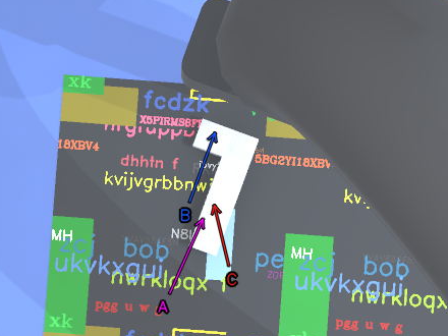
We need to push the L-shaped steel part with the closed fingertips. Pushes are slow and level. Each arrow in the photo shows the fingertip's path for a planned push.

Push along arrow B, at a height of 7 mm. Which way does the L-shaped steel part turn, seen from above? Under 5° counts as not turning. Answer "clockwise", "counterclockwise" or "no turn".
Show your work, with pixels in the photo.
The push goes from (189, 202) to (214, 132).
In the photo, it goes mostly up.
The center of mass is at (221, 181).
The push's line passes left of the center of mass.
Pushing up, left of the center of mass, turns it clockwise.
Answer: clockwise
